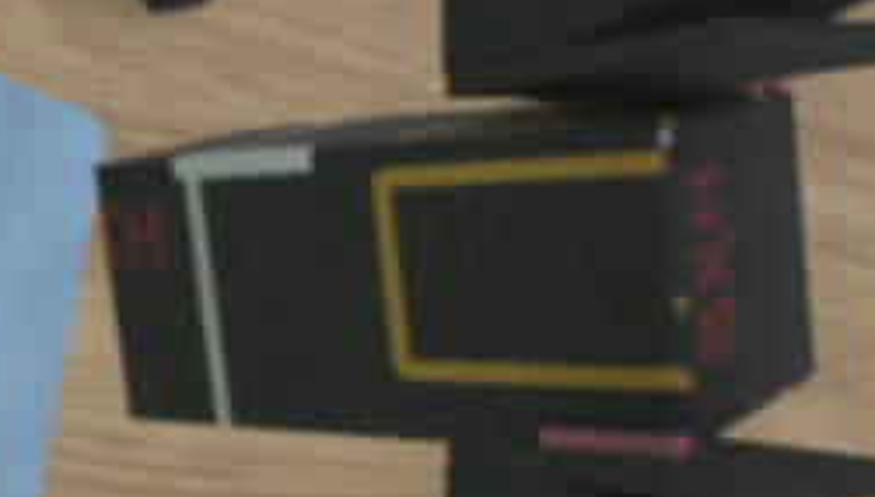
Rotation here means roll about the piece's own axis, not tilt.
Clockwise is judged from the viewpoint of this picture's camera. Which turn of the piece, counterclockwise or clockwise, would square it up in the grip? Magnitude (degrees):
clockwise, 11 deg
